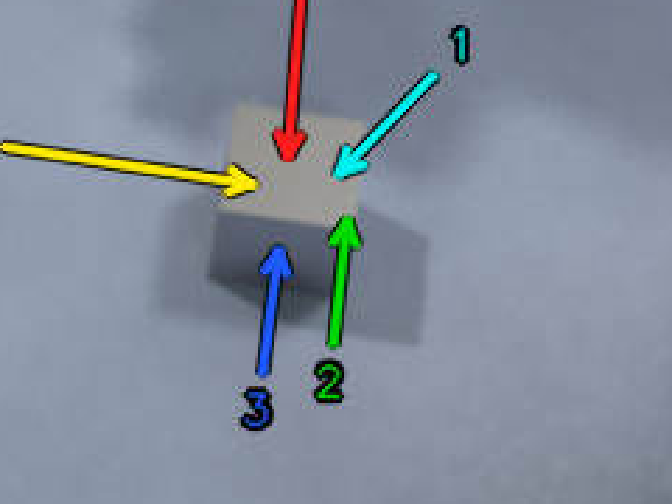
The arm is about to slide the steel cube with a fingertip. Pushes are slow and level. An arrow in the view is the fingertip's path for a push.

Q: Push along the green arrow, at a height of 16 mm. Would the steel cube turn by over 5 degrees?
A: Yes

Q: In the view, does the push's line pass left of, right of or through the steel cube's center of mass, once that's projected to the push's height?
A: Right of it

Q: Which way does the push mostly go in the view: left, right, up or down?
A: up
